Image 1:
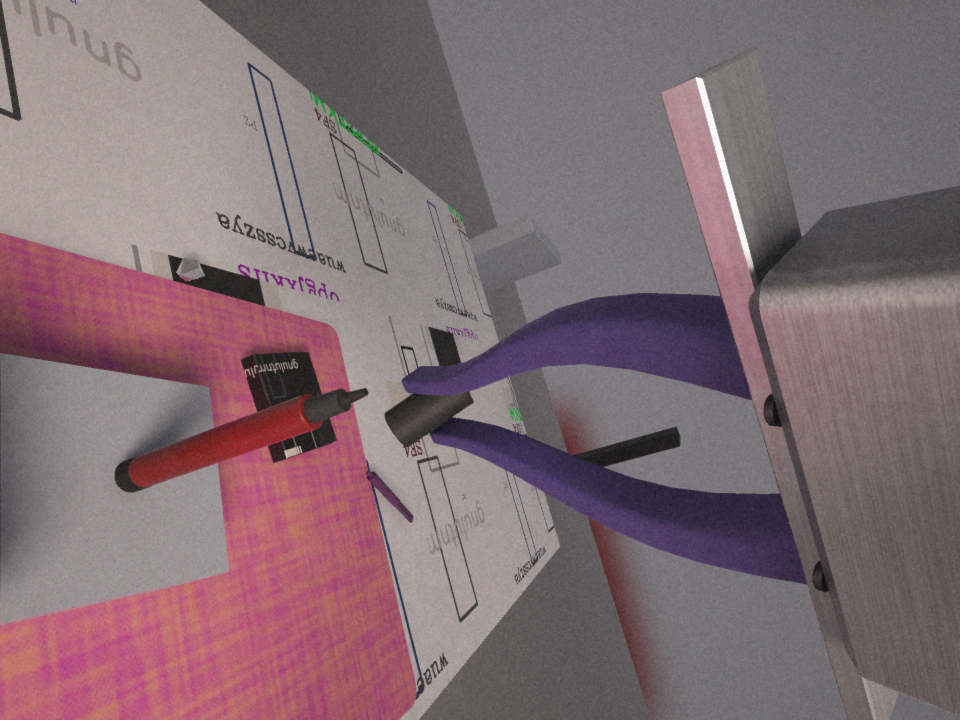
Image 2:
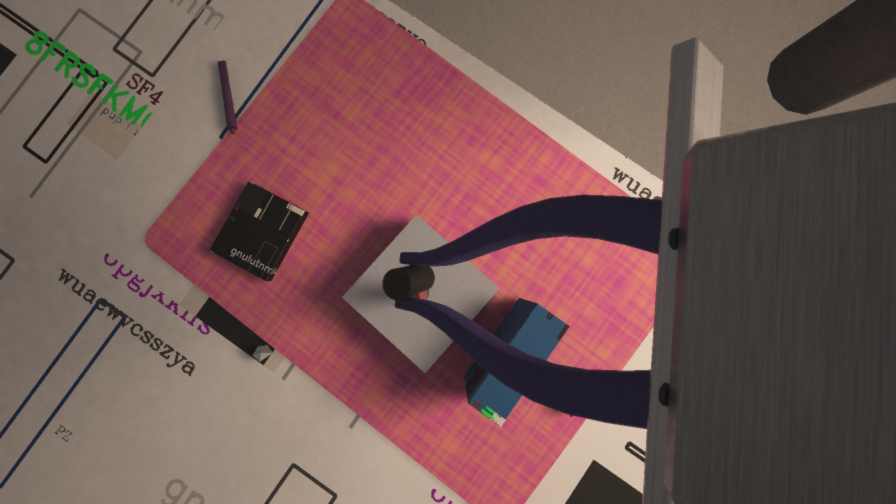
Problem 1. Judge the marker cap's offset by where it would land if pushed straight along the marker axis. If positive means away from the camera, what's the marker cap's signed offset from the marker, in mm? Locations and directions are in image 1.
-3 mm

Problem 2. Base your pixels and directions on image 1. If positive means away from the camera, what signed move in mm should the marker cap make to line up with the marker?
+3 mm

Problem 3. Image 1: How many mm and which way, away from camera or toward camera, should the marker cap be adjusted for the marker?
3 mm away from the camera.

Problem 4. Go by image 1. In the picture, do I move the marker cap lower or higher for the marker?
Move it higher in the picture.

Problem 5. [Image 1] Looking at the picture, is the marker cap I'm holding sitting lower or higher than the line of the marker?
lower

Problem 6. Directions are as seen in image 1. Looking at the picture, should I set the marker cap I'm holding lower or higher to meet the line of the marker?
higher

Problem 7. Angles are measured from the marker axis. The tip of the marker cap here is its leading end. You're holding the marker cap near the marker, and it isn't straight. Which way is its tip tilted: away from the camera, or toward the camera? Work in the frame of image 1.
toward

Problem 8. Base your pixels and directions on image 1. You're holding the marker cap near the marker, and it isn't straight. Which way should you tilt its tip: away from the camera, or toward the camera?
away

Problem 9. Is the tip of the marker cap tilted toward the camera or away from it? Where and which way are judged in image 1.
toward

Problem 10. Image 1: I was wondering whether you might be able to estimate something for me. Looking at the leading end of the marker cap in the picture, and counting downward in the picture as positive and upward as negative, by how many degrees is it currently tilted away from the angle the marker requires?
+15°

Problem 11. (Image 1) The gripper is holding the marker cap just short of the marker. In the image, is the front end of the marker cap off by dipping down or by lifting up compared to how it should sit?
down

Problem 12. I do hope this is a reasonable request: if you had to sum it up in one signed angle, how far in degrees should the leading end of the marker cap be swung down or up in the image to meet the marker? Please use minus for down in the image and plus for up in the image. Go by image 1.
+15°
